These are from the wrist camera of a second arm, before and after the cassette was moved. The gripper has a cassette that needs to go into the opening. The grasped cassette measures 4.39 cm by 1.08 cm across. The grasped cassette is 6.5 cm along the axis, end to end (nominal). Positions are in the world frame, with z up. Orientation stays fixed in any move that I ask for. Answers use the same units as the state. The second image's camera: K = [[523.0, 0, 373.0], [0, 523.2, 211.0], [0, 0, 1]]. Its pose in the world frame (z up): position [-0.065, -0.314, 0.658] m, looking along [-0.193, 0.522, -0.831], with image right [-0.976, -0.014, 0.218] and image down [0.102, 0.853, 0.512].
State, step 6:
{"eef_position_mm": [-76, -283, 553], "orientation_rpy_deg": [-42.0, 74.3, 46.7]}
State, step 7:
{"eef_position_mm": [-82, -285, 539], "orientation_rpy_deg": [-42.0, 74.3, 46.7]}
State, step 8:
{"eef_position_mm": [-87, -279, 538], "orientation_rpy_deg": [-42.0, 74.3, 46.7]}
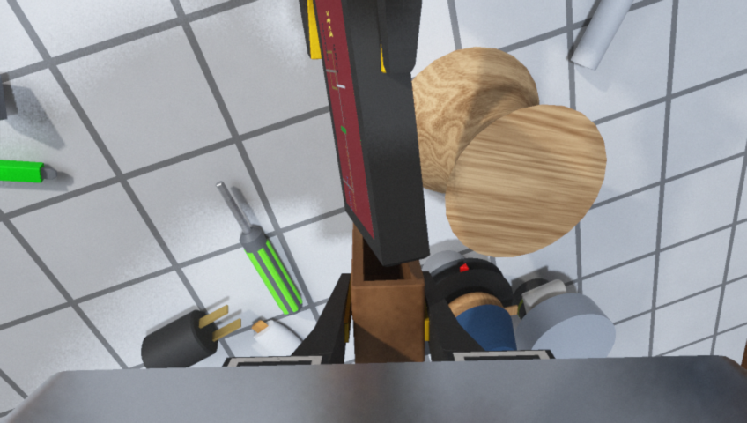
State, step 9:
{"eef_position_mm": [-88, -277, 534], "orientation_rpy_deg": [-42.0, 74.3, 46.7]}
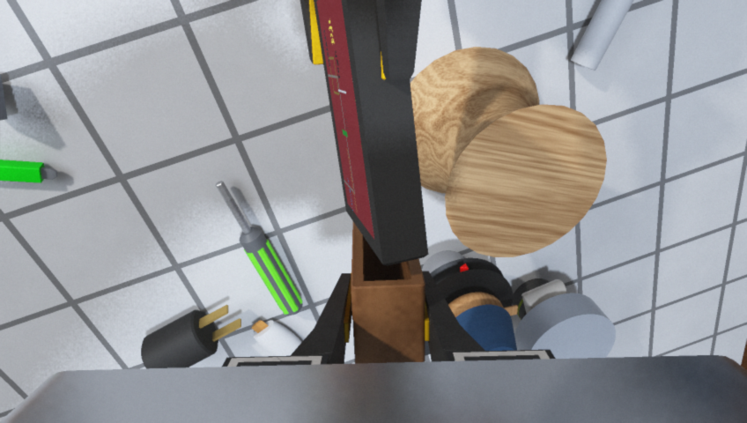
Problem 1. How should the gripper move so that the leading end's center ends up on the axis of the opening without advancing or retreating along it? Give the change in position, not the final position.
[-2, 1, -6]

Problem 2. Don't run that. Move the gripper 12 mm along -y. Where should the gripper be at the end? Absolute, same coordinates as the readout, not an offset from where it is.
[-88, -289, 534]

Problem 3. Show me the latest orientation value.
[-42.0, 74.3, 46.7]

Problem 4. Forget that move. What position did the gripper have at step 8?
[-87, -279, 538]
